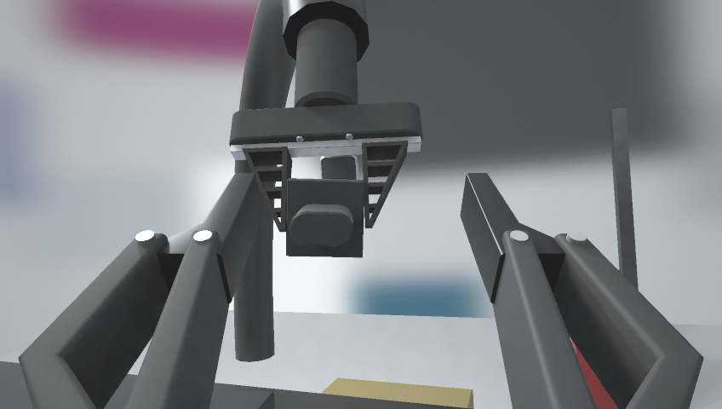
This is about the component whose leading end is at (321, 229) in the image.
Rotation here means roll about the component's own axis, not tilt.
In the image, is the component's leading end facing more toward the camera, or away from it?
toward
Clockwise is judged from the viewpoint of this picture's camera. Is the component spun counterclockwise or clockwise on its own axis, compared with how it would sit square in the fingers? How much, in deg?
4.2 degrees clockwise
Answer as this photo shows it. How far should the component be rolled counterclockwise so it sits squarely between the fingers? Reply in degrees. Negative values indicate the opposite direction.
+4.2
